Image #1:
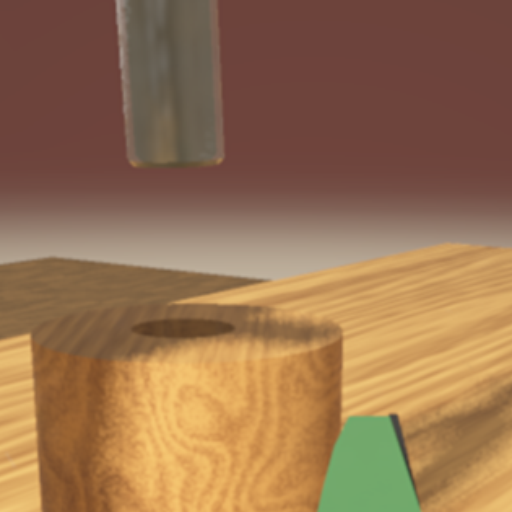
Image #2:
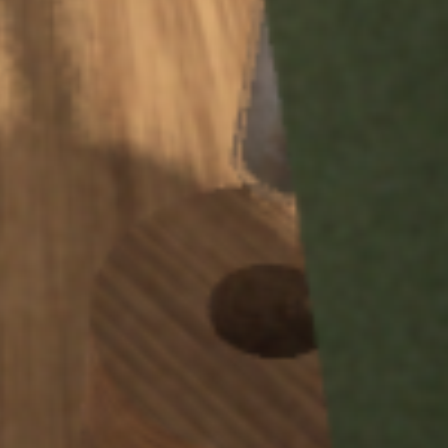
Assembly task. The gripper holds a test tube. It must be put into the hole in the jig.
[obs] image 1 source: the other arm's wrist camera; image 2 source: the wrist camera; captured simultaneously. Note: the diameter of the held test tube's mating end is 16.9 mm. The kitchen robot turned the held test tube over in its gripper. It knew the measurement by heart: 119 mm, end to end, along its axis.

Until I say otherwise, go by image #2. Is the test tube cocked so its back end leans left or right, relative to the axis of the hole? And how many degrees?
Right, 1°
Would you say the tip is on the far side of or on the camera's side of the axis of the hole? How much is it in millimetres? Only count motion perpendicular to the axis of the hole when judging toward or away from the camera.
Far side, 0.1 mm
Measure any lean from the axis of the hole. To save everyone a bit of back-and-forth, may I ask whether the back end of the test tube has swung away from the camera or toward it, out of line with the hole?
Toward
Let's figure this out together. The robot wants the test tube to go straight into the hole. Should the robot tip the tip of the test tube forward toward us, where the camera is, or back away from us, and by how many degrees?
Forward toward us, 3 degrees.
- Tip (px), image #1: (176,163)
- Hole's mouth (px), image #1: (183,328)
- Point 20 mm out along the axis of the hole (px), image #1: (180,217)
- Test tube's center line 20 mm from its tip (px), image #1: (169,43)
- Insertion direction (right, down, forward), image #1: [-0.01, 0.96, 0.29]
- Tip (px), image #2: (293,164)
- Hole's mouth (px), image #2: (272,310)
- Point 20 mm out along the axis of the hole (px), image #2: (291,214)
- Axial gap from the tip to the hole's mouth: 29.2 mm
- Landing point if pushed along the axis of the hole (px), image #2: (265,308)
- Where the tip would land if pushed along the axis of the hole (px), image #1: (180,327)
